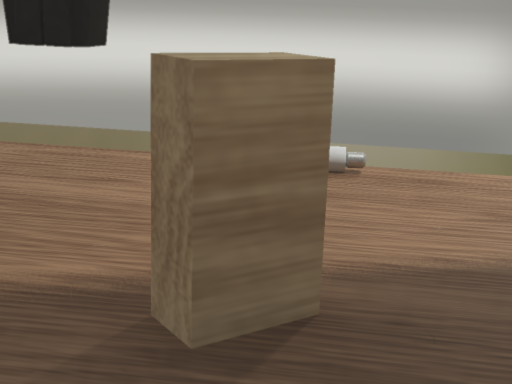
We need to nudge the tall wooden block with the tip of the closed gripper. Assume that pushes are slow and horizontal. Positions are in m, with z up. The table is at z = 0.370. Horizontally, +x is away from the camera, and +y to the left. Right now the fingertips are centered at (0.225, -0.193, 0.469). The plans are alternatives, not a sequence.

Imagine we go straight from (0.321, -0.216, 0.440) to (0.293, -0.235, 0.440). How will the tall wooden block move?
It starts to tip over.

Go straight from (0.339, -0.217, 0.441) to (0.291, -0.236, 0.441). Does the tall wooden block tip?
Yes.

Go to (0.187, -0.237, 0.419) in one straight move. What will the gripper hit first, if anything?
Nothing
